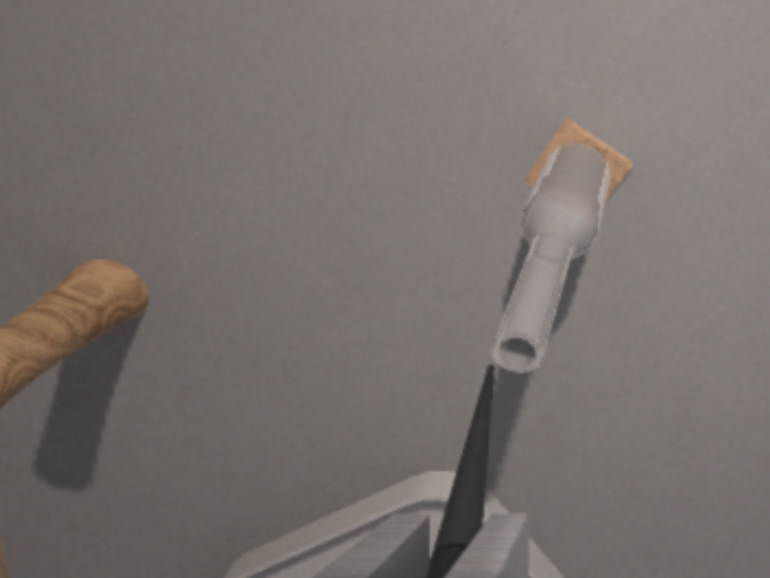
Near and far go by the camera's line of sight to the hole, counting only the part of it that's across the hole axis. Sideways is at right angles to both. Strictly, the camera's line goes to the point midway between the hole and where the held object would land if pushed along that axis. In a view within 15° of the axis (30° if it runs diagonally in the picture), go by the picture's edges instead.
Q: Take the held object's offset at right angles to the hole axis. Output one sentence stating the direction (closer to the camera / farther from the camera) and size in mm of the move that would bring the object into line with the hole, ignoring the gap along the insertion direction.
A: Move it 2 mm farther from the camera.
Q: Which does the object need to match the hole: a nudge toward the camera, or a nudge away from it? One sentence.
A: It needs a nudge away from the camera.
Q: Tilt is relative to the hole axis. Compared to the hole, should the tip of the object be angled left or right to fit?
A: Right.
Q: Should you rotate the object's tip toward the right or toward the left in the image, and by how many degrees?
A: Toward the right, 7°
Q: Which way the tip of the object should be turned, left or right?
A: It should be turned to the right.
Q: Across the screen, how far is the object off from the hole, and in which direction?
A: 5 mm to the left
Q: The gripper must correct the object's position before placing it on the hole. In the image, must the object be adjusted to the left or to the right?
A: To the right
